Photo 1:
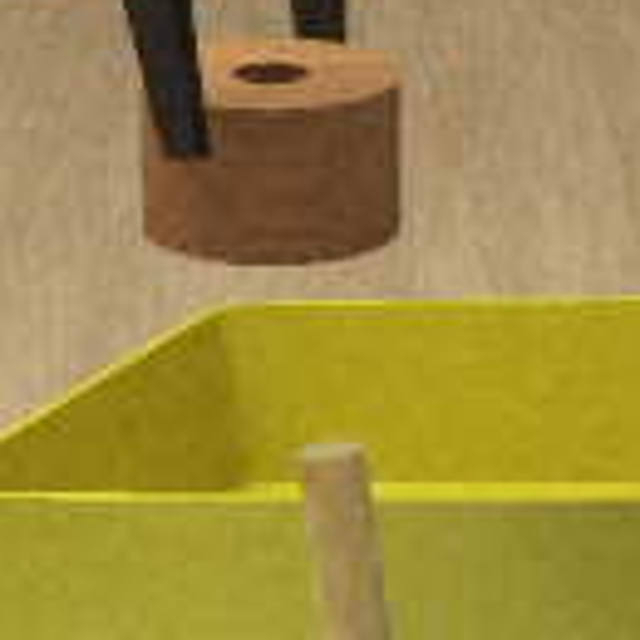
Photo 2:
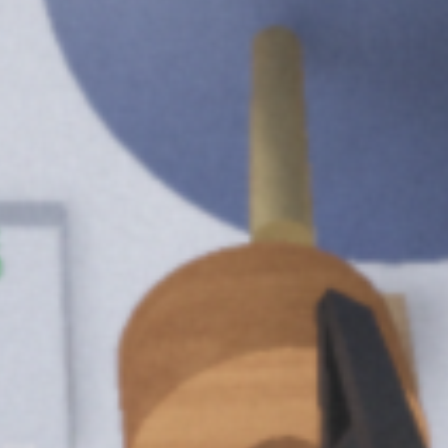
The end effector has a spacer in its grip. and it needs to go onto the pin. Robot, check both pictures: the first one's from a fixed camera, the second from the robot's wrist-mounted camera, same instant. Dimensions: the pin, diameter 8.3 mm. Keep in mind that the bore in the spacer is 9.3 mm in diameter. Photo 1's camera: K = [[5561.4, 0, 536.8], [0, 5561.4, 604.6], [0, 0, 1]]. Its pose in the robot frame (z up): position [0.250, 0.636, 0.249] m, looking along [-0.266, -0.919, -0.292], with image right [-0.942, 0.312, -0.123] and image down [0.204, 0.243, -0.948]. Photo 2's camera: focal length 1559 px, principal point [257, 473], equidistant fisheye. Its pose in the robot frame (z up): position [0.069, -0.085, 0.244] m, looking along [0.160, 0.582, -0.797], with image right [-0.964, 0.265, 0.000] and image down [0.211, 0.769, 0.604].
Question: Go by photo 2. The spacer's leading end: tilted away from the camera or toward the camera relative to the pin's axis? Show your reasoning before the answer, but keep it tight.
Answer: If it were straight, the spacer would be seen about 33° from end-on
It's seen about 38° from end-on
Its back end leans 38 - 33 = 5° away from the camera, so its leading end points toward the camera
Final answer: Toward
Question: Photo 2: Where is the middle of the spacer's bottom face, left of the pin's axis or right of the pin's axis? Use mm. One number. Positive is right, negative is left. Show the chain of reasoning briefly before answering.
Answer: Leading end at [256, 357], pin at [282, 248]
Gap along the axis ≈ 27.8 mm
Pushed straight on, it lands at [256, 238]
Its miss has a component of 25.3 px left
Scale that way ≈ 8.02 px/mm
Offset = 25.3 / 8.02 = 3.2 mm
Final answer: -3.2
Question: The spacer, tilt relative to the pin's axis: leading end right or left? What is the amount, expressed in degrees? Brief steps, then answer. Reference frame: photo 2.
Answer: Leading end at [256, 357]
10 mm back along its center line: [268, 414]
If it were straight, that would be at [256, 408]
The difference has a component of 12.2 px right
At about 9.57 px/mm, that's 12.2 / 9.57 = 1.3 mm
Its back end leans asin(1.3 / 10) = 7° that way, so its leading end points left
Final answer: Left, 7°
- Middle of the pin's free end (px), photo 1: [329, 449]
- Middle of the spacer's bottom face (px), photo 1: [272, 227]
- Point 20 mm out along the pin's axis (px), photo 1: [307, 289]
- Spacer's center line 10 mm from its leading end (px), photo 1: [271, 147]
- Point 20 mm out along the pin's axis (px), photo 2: [284, 332]
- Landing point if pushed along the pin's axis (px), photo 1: [303, 449]
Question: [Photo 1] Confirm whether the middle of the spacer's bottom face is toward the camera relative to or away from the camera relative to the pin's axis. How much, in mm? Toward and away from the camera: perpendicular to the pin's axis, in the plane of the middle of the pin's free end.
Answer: Away, 1.6 mm
